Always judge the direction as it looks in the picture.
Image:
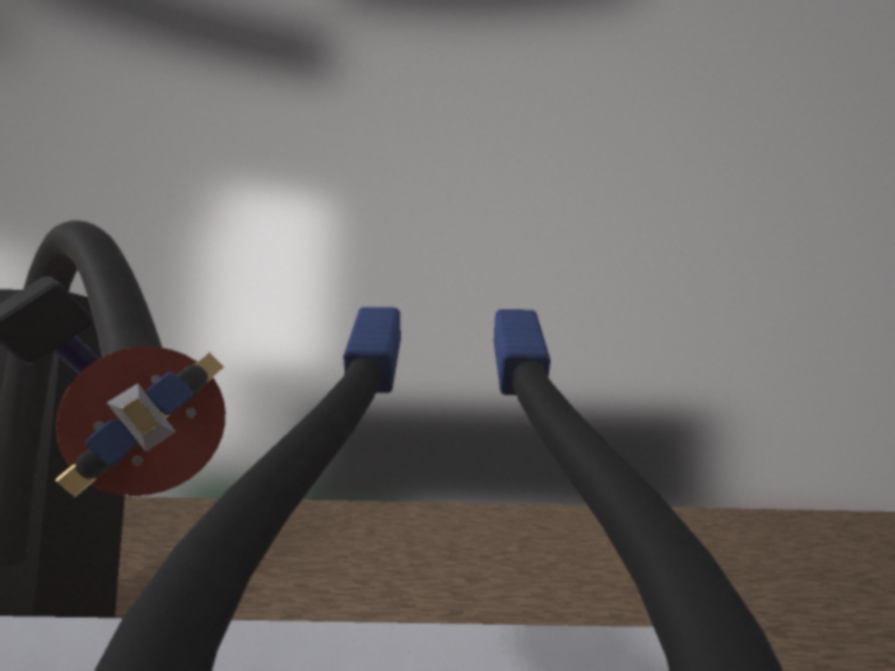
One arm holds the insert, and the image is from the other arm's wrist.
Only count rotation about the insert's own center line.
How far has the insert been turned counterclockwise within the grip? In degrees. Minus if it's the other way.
-8
